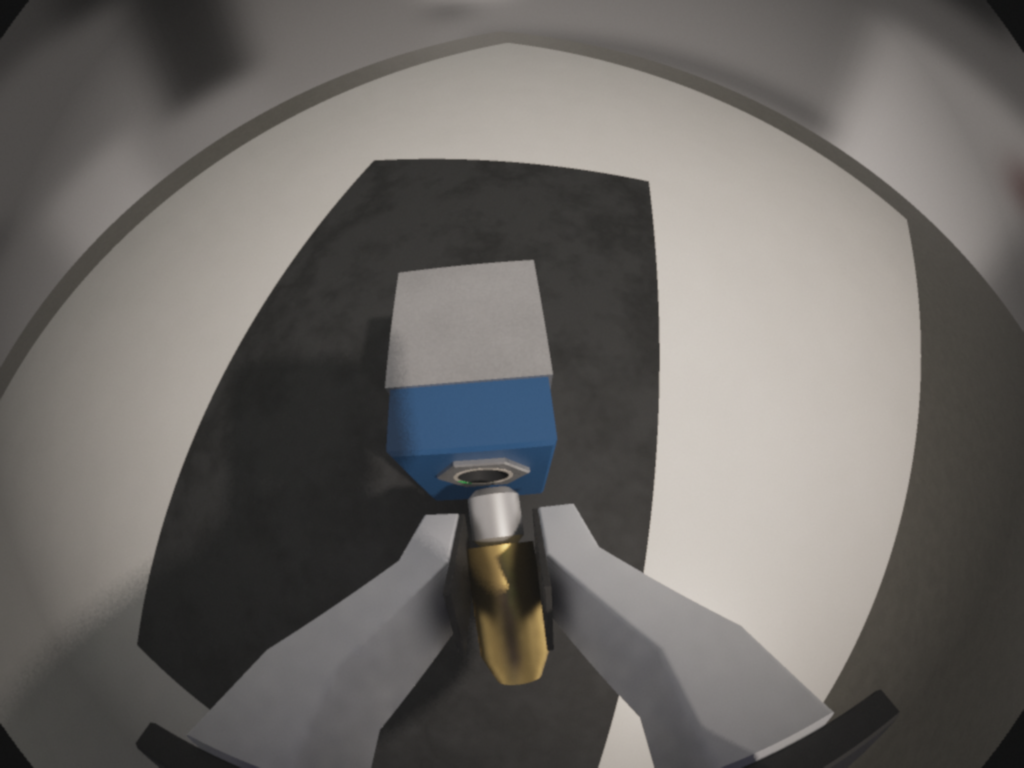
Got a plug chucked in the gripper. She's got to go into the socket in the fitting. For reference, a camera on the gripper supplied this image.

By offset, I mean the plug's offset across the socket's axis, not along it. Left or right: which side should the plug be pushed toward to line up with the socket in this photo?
left

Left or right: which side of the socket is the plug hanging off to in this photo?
right

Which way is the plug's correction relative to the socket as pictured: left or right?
Left

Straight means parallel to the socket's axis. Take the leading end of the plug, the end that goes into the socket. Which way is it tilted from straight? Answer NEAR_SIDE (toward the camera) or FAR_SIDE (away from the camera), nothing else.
NEAR_SIDE

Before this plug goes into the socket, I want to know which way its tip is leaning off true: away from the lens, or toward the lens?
Toward the lens

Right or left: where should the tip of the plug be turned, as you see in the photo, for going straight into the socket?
right

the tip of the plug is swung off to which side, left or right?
left
